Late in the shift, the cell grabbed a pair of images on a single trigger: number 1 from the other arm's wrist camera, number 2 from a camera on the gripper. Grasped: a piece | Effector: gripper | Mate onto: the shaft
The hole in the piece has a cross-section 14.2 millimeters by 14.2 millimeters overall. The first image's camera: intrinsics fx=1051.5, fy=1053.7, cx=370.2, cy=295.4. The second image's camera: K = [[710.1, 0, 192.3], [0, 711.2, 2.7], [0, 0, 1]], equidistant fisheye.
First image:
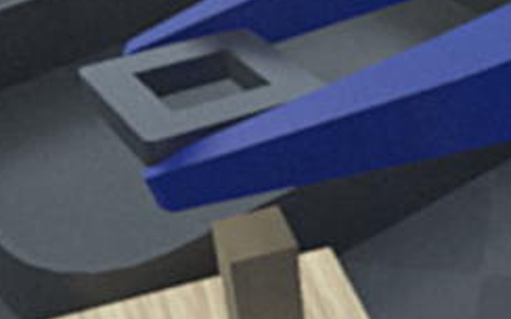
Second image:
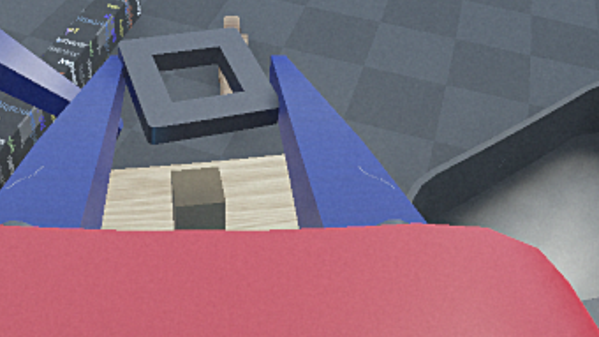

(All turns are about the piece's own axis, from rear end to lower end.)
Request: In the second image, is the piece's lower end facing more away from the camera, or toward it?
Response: Away
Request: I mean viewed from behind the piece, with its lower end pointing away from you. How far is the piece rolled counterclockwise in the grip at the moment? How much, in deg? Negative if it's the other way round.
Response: 18
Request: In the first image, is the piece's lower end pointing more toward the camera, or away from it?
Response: Away
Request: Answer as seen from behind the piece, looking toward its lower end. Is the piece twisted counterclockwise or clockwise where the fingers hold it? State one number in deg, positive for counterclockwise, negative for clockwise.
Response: 18
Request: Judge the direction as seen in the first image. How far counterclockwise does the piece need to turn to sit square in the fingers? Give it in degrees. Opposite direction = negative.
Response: -18
